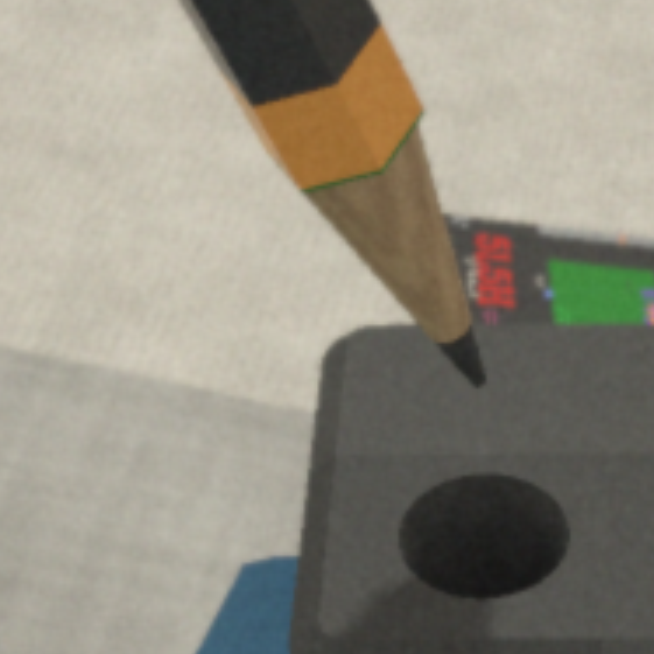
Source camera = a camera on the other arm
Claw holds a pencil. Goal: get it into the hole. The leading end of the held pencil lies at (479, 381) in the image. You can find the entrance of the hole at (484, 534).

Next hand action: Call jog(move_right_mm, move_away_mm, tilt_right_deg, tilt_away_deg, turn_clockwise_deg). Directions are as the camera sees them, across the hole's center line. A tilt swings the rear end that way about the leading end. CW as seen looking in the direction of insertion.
jog(-0.1, -3.6, 18, 6, 0)
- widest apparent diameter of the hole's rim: 171 px
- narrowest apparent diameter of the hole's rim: 124 px
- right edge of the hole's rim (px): (569, 530)
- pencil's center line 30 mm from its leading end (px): (288, 25)
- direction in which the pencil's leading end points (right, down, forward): [0.30, 0.64, 0.70]
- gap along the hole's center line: 10.0 mm
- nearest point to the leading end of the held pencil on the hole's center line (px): (479, 421)
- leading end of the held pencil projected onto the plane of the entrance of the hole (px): (483, 494)
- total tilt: 19°
